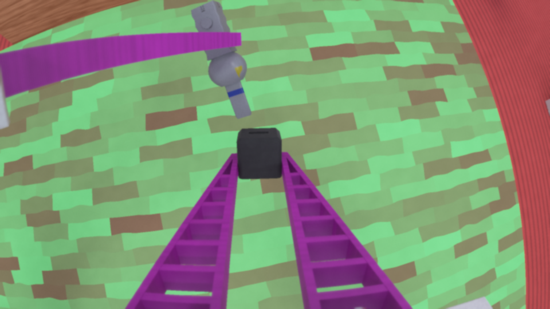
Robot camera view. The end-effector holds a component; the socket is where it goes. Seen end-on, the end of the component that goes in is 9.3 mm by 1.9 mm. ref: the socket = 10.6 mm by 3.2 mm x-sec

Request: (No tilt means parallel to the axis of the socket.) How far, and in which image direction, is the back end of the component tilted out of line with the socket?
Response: 17° to the left
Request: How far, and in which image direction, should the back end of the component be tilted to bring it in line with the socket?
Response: 17° to the right
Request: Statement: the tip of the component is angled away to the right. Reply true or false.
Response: true
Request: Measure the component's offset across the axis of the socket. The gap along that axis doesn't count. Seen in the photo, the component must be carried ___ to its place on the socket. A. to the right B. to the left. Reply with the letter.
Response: A
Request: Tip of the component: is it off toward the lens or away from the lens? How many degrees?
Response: Toward the lens, 5°
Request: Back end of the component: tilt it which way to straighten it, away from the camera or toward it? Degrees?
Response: Toward the camera, 5°
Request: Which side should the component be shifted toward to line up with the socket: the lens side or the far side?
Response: the lens side
